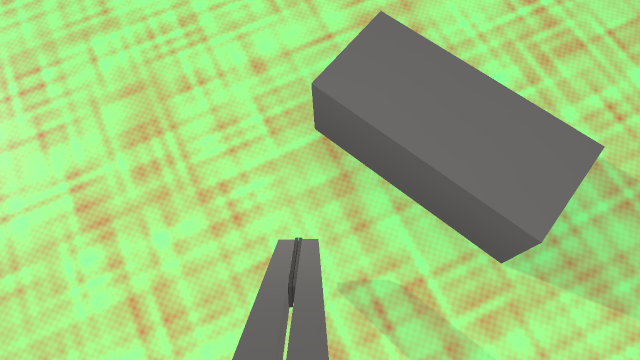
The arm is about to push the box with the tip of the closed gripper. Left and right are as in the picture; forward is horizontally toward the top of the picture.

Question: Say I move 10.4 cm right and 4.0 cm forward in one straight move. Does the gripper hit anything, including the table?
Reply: Yes.
